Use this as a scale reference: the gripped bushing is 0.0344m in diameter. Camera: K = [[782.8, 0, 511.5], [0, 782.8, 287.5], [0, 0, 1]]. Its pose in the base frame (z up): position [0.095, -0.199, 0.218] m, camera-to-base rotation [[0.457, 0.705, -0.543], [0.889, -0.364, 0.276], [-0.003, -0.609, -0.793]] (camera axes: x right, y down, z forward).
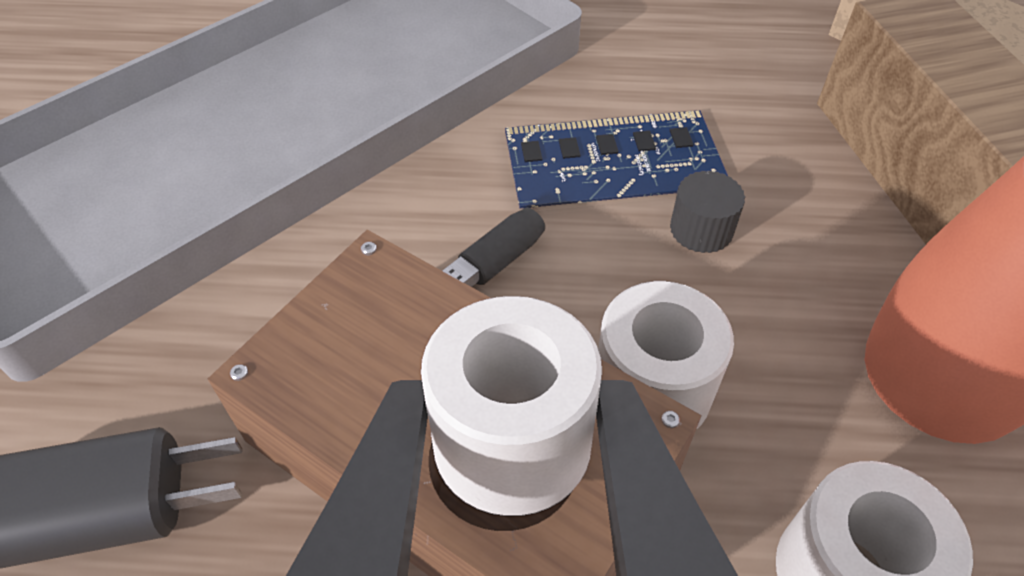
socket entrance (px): [504, 457]
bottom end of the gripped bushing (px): [512, 441]
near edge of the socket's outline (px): [505, 531]
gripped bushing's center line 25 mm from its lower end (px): [511, 376]
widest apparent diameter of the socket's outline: 151 px
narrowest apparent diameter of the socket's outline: 139 px
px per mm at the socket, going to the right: 4.4
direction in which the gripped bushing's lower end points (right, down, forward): [0.01, 0.65, 0.76]
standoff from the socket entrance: 8.5 mm
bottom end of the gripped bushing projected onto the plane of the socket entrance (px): [512, 458]
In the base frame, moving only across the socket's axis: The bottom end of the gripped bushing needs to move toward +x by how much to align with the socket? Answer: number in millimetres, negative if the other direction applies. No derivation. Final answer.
-1.1
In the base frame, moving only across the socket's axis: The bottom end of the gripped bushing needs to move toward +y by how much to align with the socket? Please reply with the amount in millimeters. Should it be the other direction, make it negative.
-1.6
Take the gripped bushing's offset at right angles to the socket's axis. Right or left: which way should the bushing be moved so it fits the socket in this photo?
left
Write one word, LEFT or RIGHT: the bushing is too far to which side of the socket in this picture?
RIGHT
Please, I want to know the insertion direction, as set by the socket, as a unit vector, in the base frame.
[0.00, 0.00, -1.00]
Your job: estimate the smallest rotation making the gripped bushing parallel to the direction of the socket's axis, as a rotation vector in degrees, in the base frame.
[1, 3, 0]
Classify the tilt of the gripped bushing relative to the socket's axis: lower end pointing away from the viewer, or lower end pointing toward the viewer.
toward
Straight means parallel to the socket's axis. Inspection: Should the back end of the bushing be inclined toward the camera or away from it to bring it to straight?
The back end should be inclined 3° toward the camera.
